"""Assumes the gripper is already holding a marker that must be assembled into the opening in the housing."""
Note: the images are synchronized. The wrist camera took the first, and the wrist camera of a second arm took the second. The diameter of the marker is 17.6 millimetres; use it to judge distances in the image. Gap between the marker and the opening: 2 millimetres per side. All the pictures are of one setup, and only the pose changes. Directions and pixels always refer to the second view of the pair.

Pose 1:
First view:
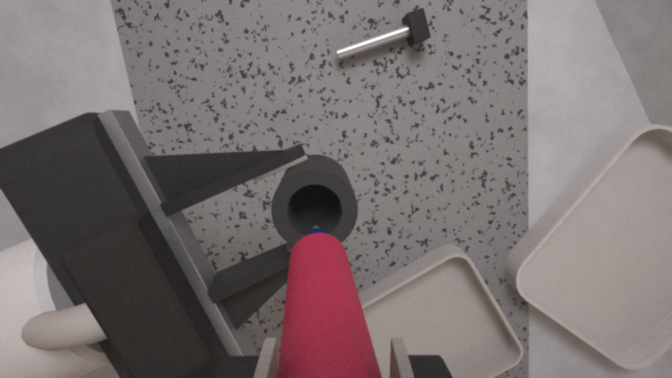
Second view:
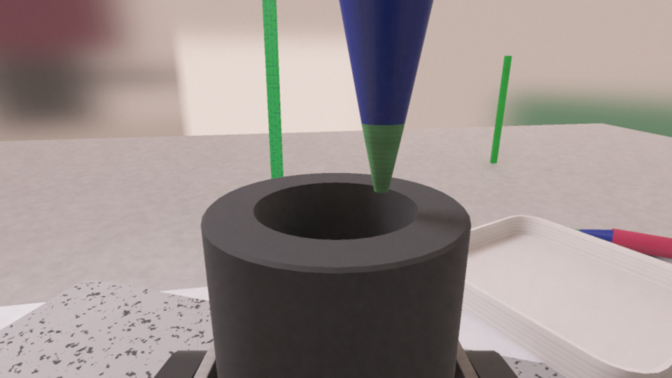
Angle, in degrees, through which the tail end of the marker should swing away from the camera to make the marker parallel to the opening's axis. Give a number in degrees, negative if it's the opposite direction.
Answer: -2
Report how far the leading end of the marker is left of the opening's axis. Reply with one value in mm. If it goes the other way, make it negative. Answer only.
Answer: -6
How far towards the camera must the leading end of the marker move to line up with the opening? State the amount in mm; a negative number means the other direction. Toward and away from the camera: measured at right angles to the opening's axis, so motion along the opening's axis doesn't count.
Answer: -2
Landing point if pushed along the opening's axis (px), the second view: (380, 210)

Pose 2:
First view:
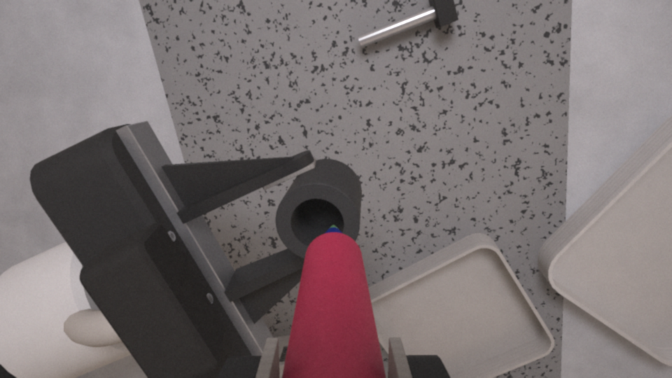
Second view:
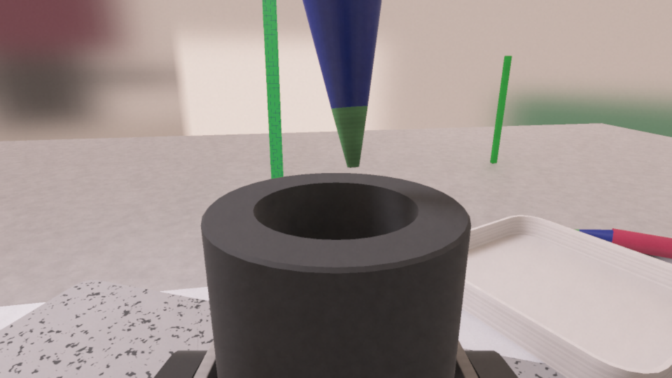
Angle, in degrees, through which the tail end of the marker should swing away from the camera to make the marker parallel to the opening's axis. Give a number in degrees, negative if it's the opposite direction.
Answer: -7
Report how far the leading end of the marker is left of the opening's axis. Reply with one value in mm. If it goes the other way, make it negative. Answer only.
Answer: -2
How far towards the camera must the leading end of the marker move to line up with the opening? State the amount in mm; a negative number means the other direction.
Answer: 7
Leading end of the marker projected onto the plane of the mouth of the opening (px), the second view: (353, 190)

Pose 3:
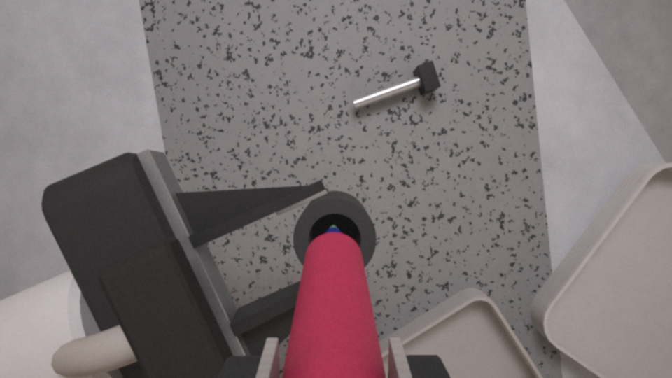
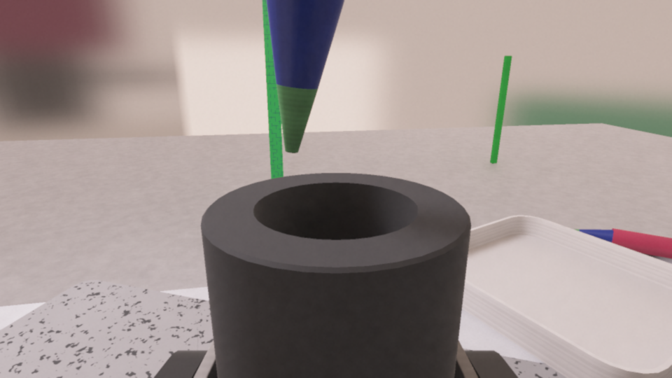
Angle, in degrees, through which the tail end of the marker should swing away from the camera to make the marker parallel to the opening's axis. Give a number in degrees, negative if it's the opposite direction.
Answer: 3
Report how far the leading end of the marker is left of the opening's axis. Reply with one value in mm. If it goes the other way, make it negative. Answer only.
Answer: 6
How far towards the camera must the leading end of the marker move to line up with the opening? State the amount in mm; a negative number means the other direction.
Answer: 2
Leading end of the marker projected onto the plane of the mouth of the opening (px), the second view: (293, 200)

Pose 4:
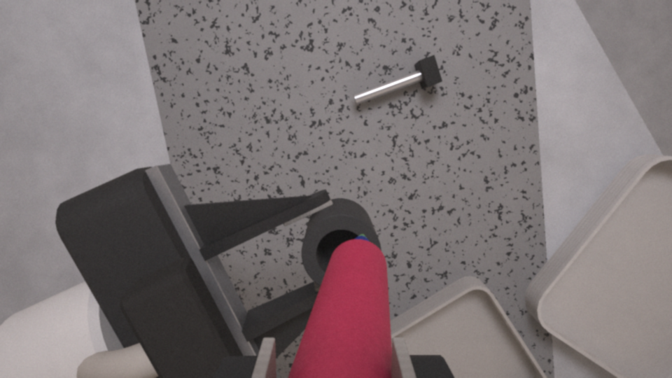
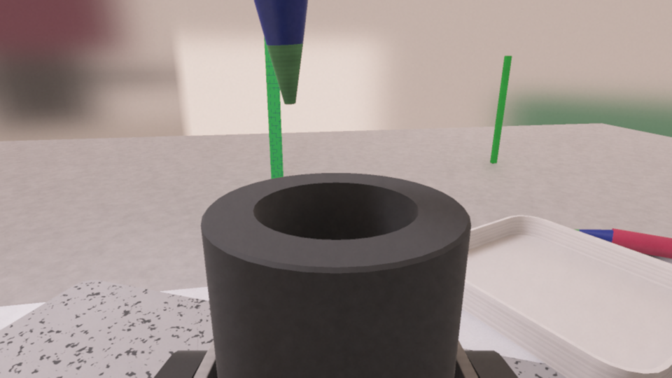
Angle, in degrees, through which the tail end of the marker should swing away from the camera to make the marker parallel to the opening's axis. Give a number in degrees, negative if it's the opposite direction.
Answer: 6
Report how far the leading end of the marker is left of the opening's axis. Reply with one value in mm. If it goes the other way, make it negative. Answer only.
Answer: 6
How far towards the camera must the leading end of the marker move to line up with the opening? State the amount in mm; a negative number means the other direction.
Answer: 12
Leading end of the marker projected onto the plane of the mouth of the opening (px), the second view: (292, 180)
